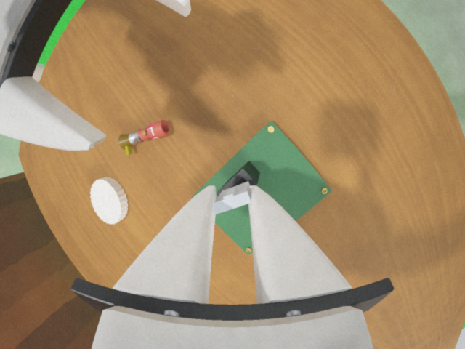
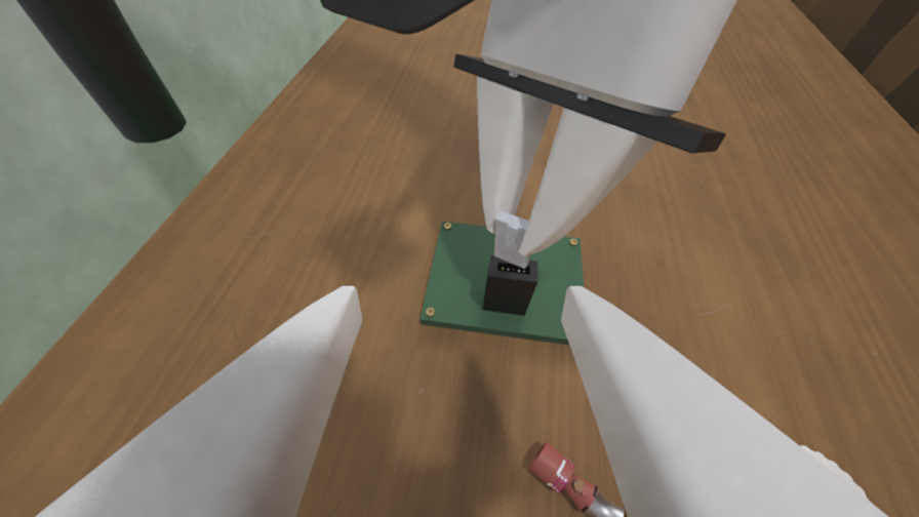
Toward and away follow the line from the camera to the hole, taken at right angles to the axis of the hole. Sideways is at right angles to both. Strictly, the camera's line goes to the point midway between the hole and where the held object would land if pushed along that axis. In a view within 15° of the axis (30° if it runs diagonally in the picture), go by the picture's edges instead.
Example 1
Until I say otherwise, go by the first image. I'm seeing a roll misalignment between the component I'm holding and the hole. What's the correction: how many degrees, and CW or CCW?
22° CCW
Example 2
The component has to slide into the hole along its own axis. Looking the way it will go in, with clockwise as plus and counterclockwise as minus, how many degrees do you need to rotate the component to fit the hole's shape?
-22°
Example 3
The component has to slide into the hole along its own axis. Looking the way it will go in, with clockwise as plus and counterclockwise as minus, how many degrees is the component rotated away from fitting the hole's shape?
+22°
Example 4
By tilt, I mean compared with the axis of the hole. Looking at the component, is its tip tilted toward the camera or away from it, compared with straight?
away
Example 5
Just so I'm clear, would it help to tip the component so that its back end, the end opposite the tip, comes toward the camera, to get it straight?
No
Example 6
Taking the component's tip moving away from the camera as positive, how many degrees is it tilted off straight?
4°
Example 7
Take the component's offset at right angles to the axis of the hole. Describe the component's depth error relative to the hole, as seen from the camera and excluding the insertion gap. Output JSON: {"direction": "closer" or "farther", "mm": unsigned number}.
{"direction": "closer", "mm": 3}
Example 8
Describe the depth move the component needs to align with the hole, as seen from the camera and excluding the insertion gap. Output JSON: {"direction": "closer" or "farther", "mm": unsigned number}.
{"direction": "farther", "mm": 3}
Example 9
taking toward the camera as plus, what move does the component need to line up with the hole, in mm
-3 mm
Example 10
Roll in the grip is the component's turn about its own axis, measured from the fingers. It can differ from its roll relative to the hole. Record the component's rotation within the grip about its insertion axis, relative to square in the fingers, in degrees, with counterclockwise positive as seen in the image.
+22°
